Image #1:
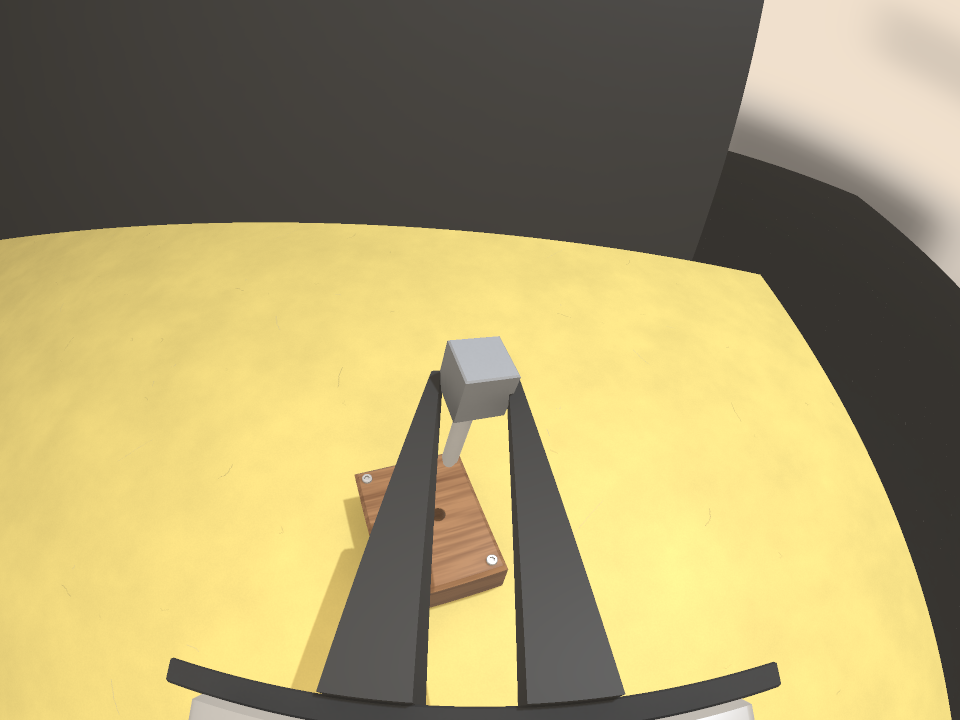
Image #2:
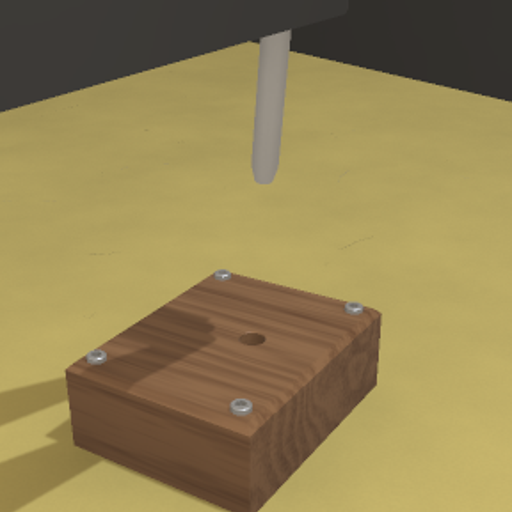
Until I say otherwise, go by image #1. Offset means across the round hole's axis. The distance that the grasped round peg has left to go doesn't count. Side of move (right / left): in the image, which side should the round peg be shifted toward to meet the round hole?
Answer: Left

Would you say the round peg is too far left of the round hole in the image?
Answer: No

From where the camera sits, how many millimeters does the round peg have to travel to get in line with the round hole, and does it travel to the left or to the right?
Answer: 4.0 mm, to the left

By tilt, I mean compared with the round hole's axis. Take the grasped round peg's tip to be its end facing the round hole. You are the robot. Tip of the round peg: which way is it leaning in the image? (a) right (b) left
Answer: b

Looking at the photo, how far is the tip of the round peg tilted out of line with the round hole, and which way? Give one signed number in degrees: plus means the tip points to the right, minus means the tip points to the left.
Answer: -9°

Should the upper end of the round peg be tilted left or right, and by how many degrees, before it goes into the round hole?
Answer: Left, 9 degrees

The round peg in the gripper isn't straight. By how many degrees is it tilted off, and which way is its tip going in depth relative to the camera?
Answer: 2°, tip away from the camera

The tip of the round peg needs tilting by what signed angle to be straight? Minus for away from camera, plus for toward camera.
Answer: +2°

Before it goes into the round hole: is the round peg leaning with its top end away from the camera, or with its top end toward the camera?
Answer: toward
